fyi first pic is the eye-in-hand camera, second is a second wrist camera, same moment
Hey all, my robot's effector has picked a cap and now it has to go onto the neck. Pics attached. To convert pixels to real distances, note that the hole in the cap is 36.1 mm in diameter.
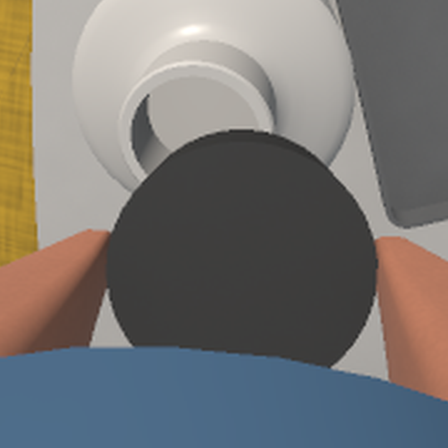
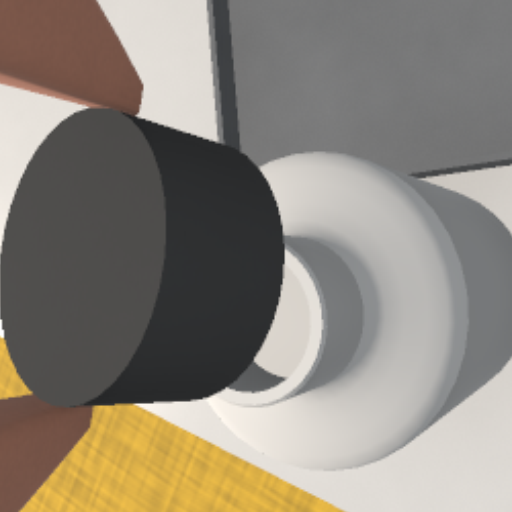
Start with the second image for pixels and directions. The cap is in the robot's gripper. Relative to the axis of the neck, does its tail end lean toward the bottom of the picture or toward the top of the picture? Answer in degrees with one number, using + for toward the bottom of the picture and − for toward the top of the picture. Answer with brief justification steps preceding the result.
Leading end at (192, 269)
10 mm back along its center line: (136, 262)
If it were straight, that would be at (150, 270)
The difference has a component of 9.9 px toward the top of the picture
At about 7.06 px/mm, that's 9.9 / 7.06 = 1.4 mm
Its tail end leans asin(1.4 / 10) = 8° that way, so its leading end points toward the bottom of the picture
So: -8
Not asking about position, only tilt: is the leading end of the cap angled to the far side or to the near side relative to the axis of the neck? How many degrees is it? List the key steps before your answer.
If it were straight, the cap would be seen about 35° from end-on
It's seen about 51° from end-on
Its tail end leans 51 - 35 = 16° to the far side, so its leading end points to the near side
So: near side, 16 degrees
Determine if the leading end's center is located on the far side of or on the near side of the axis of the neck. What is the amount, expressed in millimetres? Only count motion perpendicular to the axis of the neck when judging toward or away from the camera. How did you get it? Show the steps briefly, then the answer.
The second image: leading end at (192, 269), neck at (246, 320)
The first image: leading end at (242, 242), neck at (194, 139)
Let g be the gap along the axis, d the offset away from the second image's camera, and s the offset downward in the second image
s ≈ -9.6 mm
In the second image it looks 7.0 mm out along the axis: 0.52 g + 0.85 d + 0.06 s = 7.0
In the first image it looks 14.2 mm out along the axis: 0.41 g - 0.74 d + 0.54 s = 14.2
Solving: g = 30.1 mm, d = -9.5 mm
So: near side, 9.5 mm
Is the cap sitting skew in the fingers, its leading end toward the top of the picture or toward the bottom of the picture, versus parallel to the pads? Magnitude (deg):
down, 3 degrees
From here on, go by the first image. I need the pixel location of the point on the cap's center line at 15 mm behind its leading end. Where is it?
(242, 269)
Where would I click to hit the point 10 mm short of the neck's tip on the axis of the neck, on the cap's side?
(188, 158)
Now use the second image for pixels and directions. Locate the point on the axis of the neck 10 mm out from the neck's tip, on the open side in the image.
(217, 325)
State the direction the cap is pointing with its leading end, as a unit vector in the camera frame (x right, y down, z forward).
[0.61, 0.12, 0.78]
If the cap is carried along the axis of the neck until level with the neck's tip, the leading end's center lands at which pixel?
(285, 267)
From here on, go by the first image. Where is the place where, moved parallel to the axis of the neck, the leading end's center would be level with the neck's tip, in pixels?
(250, 168)
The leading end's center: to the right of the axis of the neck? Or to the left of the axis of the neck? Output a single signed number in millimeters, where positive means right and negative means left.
13.1
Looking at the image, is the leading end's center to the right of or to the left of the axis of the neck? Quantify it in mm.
right, 13.1 mm
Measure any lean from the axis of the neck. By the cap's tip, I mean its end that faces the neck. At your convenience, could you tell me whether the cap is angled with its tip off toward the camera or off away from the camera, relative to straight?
Away
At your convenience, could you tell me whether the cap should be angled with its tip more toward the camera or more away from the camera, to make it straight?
Toward
